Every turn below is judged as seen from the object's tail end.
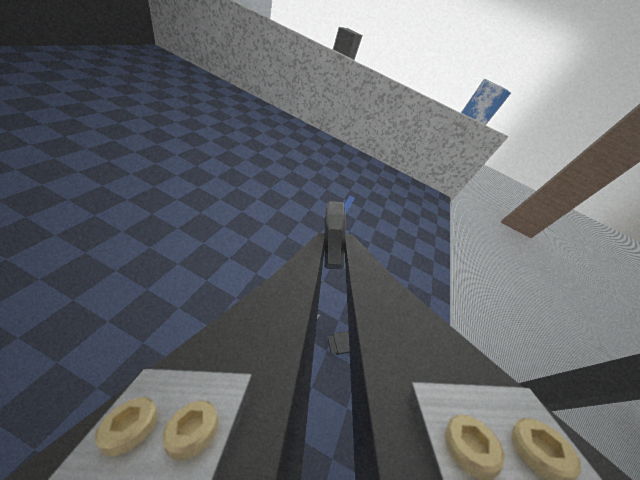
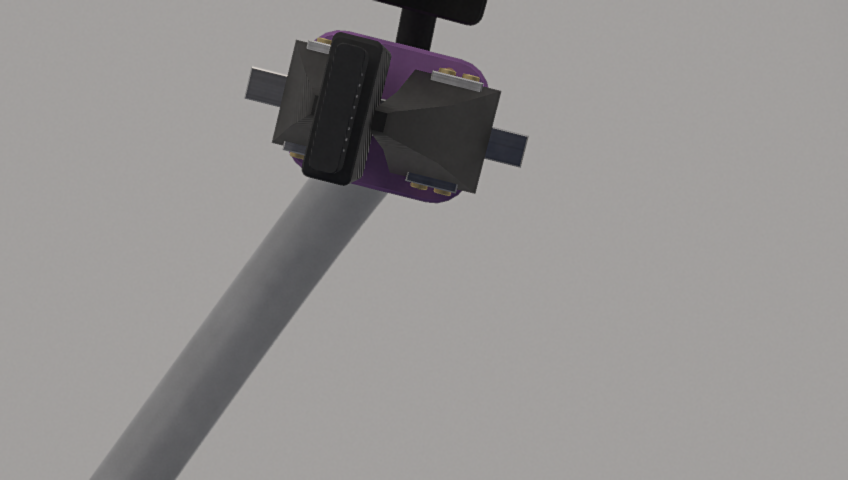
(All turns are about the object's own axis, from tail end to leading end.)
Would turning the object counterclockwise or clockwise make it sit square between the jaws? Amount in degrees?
0°
